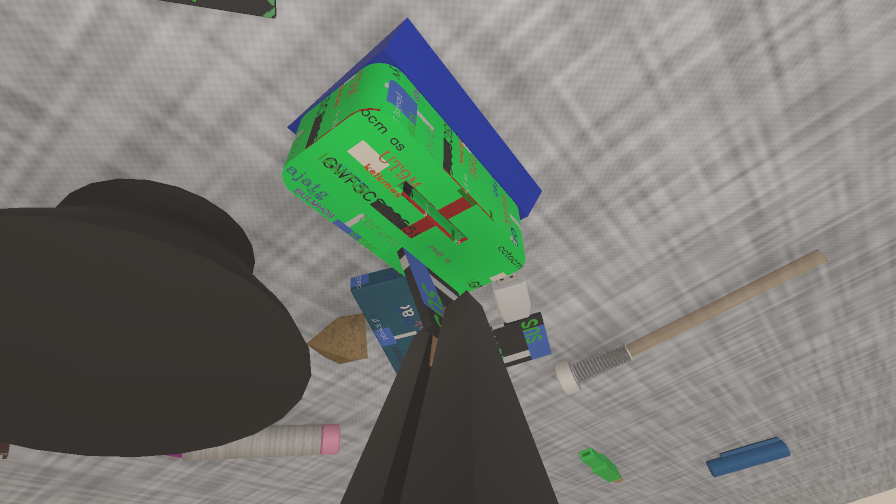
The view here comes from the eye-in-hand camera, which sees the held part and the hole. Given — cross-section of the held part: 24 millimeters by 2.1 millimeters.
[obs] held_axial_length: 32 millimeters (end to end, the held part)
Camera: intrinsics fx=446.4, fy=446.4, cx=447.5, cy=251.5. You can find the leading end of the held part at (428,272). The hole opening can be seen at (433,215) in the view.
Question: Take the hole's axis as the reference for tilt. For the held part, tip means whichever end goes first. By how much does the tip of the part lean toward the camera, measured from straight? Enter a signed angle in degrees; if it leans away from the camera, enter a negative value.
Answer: -18°
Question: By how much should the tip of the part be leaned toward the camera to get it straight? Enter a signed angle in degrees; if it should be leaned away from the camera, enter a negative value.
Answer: 18°
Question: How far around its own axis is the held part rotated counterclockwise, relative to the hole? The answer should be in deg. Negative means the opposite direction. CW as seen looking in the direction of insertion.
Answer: +1
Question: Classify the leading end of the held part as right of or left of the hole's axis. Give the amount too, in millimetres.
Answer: Left, 0.8 mm
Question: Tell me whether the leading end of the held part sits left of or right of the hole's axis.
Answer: Left
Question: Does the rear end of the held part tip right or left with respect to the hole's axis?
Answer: Right
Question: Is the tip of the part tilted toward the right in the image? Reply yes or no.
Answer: no
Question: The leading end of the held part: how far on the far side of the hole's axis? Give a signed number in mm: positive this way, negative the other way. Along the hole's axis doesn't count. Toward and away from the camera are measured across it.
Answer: +19.1
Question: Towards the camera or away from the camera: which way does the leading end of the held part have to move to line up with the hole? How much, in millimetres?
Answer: Towards, 19.1 mm
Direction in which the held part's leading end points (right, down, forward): [-0.27, -0.51, 0.81]
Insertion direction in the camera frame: [0.00, -0.76, 0.65]
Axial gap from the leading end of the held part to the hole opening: 3.8 mm
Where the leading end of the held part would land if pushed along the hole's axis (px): (428,262)
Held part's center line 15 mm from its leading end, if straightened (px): (427,318)
